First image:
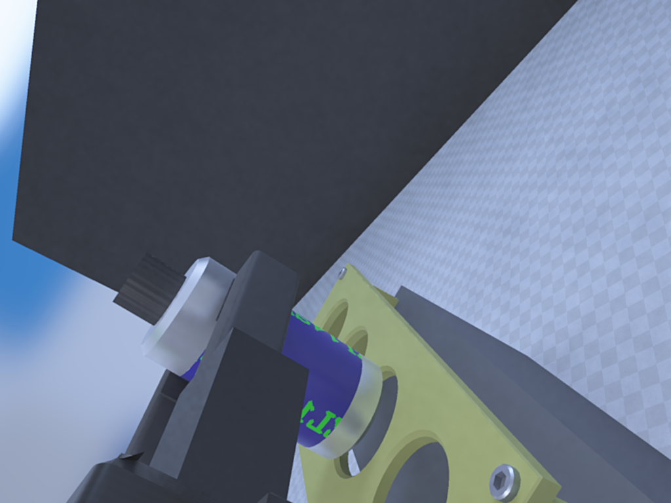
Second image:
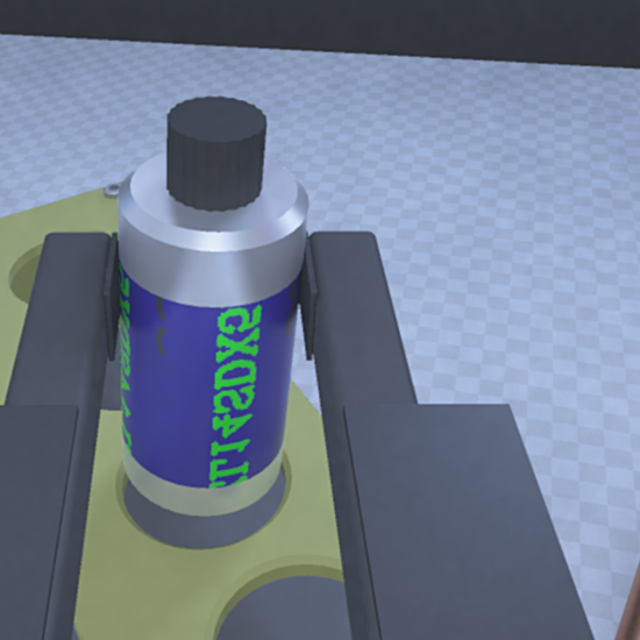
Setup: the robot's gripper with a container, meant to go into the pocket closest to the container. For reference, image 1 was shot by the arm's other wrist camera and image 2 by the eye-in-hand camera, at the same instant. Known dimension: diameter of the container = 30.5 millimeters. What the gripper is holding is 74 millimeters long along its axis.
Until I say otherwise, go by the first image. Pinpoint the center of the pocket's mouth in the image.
(364, 419)
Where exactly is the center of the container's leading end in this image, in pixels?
(354, 412)
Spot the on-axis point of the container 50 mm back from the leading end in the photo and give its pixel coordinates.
(208, 324)
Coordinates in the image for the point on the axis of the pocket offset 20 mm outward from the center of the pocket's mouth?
(305, 390)
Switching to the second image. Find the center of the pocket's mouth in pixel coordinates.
(203, 476)
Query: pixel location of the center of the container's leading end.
(201, 460)
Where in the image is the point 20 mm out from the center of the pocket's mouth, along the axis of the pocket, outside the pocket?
(195, 401)
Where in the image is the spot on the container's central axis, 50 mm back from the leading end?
(211, 247)
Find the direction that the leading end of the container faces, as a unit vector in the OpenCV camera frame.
[-0.03, 0.83, 0.55]
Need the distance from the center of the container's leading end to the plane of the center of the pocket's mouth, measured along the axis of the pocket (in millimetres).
3.5 mm
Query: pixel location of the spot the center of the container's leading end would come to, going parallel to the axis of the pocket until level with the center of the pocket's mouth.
(203, 472)
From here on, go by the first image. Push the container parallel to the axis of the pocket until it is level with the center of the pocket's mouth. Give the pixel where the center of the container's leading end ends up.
(364, 417)
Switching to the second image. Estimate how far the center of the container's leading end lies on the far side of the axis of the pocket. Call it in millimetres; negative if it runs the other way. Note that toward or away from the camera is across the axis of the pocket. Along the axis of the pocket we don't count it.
1.0
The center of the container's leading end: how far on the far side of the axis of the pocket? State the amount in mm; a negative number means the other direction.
1.0
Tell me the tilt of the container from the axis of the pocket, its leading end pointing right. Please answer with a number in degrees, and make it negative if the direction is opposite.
-5.9
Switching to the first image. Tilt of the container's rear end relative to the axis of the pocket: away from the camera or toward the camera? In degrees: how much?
Toward, 3.9°
